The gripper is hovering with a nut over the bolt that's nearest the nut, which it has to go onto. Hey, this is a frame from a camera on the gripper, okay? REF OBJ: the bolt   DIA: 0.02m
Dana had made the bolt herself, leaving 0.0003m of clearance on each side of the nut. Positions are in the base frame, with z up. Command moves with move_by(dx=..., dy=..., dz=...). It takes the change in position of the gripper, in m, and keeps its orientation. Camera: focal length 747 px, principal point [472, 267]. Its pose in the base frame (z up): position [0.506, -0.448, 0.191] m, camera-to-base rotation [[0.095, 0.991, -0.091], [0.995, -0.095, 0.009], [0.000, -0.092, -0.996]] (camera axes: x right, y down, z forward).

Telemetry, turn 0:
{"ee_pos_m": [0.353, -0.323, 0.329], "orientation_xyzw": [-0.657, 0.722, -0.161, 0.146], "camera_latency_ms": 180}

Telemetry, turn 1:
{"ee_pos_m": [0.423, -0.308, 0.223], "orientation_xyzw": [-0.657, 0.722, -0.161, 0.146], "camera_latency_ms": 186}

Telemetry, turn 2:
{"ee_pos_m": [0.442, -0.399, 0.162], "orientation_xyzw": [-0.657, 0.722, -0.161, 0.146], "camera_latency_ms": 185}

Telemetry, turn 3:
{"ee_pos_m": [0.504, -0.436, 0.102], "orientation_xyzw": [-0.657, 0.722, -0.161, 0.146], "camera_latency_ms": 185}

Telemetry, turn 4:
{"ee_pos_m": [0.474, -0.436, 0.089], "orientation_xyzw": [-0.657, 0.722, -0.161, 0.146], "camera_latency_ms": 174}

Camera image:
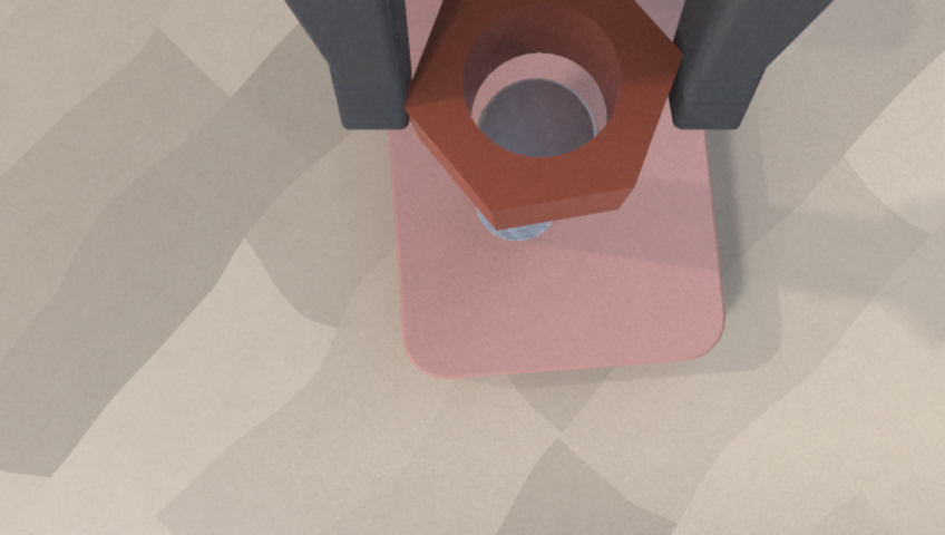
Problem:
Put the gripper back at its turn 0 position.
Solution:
move_by(dx=-0.121, dy=0.113, dz=0.240)
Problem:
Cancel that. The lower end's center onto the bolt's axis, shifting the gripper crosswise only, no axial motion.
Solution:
move_by(dx=0.001, dy=0.000, dz=0.000)
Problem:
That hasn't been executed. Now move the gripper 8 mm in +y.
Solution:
move_by(dx=0.000, dy=0.008, dz=0.000)
